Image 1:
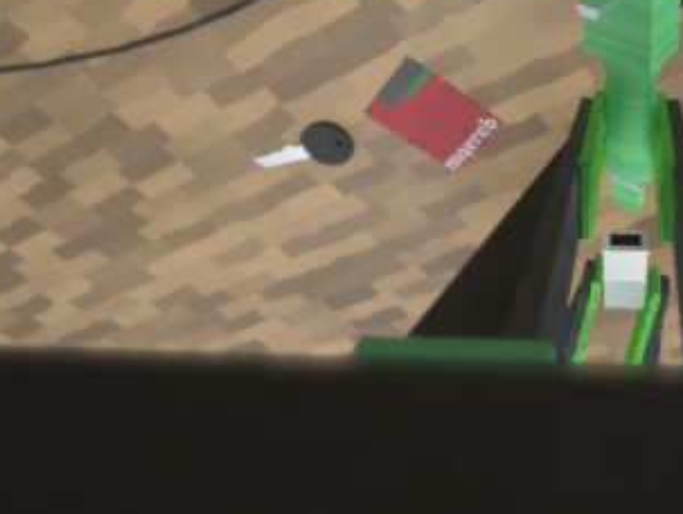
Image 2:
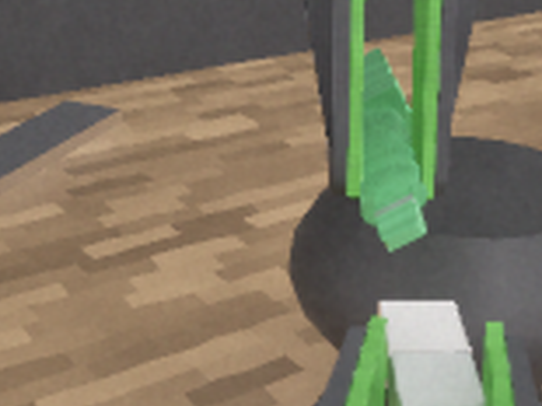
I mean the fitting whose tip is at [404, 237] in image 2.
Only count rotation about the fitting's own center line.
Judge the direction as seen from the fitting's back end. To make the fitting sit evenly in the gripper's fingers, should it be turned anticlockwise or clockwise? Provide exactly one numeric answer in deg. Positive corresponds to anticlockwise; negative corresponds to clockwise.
+31

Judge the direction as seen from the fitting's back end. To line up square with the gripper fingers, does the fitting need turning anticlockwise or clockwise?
Anticlockwise

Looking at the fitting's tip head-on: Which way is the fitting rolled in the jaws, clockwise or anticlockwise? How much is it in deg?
31° anticlockwise

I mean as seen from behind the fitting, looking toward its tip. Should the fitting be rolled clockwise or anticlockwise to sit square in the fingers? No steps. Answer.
Anticlockwise
